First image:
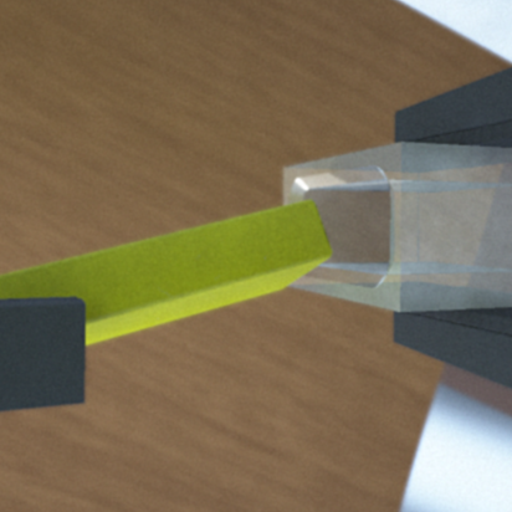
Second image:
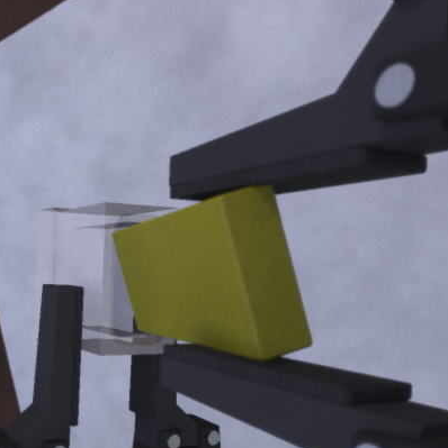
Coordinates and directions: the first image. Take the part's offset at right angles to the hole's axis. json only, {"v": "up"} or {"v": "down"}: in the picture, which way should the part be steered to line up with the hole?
{"v": "up"}
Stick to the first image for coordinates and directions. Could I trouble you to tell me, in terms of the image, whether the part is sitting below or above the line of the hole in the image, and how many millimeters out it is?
Below, 3.7 mm
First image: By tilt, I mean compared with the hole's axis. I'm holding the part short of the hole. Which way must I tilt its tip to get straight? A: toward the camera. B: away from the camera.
B
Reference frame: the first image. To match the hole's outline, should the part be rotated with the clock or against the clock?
with
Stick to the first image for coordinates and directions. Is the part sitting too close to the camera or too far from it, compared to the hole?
Too far
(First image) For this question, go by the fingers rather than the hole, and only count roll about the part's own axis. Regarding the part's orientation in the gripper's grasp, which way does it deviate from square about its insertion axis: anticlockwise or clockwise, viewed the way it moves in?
Anticlockwise
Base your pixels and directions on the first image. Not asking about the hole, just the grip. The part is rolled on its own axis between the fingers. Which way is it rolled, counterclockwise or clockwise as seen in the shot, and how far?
Counterclockwise, 17°
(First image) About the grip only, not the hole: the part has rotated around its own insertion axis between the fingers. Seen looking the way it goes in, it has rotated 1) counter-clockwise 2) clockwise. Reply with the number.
1
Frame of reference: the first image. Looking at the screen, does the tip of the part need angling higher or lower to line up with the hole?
Lower
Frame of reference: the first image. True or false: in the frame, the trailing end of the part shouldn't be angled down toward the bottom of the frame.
True
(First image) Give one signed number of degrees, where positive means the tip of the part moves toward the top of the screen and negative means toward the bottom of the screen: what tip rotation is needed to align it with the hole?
-14
